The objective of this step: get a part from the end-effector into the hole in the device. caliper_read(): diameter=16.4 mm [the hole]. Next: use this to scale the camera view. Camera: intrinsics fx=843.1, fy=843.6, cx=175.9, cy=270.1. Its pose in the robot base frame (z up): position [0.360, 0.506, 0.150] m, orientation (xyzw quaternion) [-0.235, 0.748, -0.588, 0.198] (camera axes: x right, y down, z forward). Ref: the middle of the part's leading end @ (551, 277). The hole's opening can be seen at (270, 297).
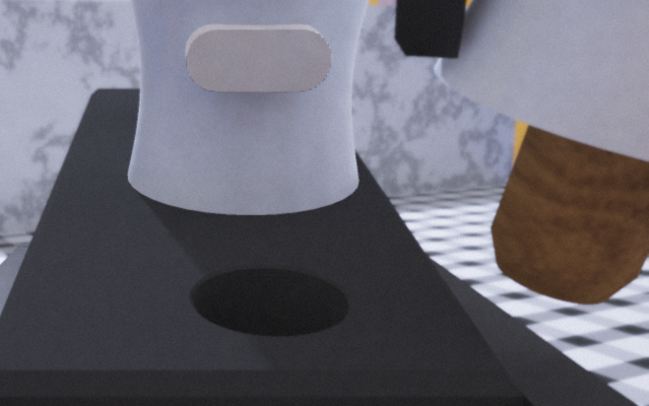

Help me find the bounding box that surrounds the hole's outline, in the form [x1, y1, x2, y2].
[193, 265, 349, 334]
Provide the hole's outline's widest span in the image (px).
156 px
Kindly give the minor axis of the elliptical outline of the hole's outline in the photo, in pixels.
69 px
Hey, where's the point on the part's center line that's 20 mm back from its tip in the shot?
(632, 83)
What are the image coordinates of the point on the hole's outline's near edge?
(253, 333)
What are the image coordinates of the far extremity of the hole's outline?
(284, 266)
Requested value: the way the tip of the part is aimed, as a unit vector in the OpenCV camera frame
[-0.17, 0.88, 0.45]
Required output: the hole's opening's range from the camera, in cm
8.9 cm
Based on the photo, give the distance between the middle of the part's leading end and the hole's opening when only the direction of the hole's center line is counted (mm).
3.3 mm
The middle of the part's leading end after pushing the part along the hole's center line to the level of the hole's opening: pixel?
(545, 306)
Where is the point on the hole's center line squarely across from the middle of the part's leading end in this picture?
(271, 268)
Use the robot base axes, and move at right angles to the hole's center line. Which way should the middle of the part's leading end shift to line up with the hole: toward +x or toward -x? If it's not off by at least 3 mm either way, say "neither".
+x
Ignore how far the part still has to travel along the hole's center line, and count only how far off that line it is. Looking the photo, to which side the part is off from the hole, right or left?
Right
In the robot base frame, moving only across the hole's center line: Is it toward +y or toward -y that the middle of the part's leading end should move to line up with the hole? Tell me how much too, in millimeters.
+y, 14.8 mm
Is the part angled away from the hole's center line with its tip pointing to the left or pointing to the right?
left
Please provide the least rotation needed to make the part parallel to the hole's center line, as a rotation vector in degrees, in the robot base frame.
[-4, 9, -2]
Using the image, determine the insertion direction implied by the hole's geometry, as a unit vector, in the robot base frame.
[0.13, -0.15, -0.98]
